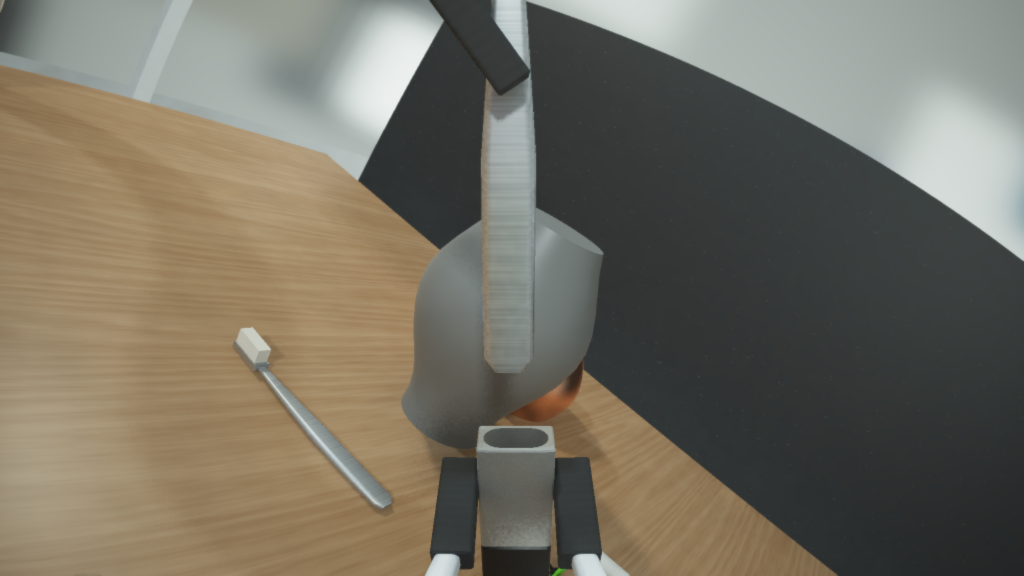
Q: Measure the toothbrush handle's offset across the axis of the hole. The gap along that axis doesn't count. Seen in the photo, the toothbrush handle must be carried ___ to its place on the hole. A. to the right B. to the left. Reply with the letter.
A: A
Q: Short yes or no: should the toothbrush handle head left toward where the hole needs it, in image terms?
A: No
